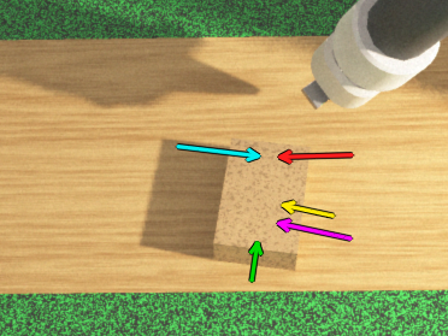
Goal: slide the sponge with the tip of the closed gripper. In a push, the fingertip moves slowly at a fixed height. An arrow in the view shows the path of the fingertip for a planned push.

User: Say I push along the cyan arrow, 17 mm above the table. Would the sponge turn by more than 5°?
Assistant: Yes
